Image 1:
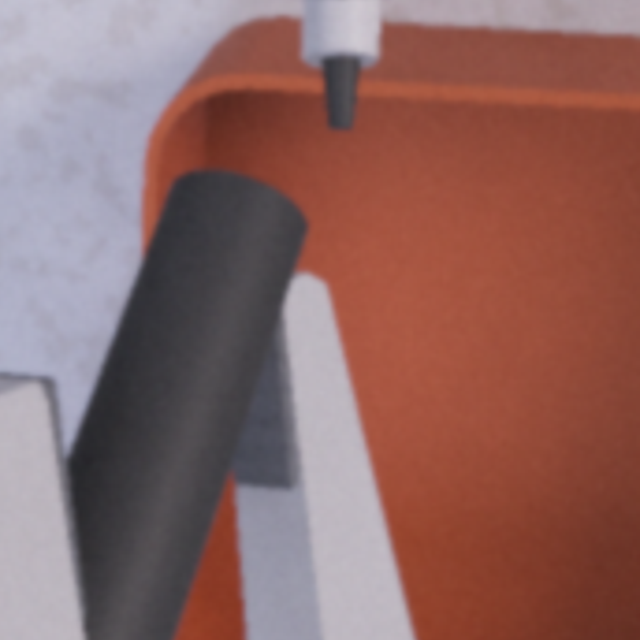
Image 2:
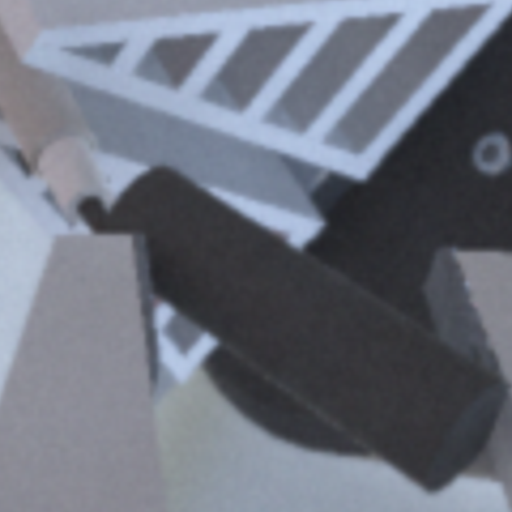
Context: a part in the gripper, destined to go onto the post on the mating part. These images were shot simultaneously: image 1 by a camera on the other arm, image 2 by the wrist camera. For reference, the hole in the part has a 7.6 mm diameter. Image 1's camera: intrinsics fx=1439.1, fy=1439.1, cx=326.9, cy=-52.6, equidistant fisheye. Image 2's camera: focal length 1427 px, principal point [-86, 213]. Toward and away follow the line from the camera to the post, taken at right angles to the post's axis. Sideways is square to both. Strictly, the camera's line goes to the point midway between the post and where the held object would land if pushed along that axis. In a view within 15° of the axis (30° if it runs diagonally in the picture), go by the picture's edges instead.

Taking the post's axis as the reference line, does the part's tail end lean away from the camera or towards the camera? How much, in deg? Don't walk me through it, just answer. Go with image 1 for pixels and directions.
Towards, 18°
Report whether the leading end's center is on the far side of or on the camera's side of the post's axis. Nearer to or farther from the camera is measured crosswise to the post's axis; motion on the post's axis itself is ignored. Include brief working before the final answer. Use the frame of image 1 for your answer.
Image 1: leading end at [240, 206], post at [340, 128]
Image 2: leading end at [138, 214], post at [107, 240]
Let g be the gap along the axis, d the offset away from image 1's camera, and s the offset to the right in image 1
s ≈ -7.4 mm
In image 1 it looks 5.9 mm out along the axis: 0.98 g + 0.22 d + 0.01 s = 5.9
In image 2 it looks -0.8 mm out along the axis: 0.77 g - 0.52 d + 0.36 s = -0.8
Solving: g = 5.2 mm, d = 4.1 mm
Answer: Far side
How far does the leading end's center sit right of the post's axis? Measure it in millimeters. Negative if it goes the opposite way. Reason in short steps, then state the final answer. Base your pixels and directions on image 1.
Leading end at [240, 206], post at [340, 128]
Gap along the axis ≈ 5.2 mm
Pushed straight on, it lands at [241, 139]
Its miss has a component of 99.5 px left
Scale that way ≈ 13.47 px/mm
Offset = 99.5 / 13.47 = 7.4 mm
Answer: -7.4
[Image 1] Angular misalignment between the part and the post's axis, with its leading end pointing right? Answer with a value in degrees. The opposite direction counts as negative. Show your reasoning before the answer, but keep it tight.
Leading end at [240, 206]
30 mm back along its center line: [107, 581]
If it were straight, that would be at [235, 608]
The difference has a component of 118.0 px left
At about 14.43 px/mm, that's 118.0 / 14.43 = 8.2 mm
Its tail end leans asin(8.2 / 30) = 16° that way, so its leading end points right
Answer: 16
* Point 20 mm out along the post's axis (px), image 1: [340, 403]
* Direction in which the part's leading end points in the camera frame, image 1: [0.27, -0.75, 0.60]
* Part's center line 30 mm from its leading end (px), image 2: [403, 393]
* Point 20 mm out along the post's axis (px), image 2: [185, 390]
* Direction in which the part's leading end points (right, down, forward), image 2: [-0.63, -0.49, 0.60]
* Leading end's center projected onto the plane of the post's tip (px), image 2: [118, 178]
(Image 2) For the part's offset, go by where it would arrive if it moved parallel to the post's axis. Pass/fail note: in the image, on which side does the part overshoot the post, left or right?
Right
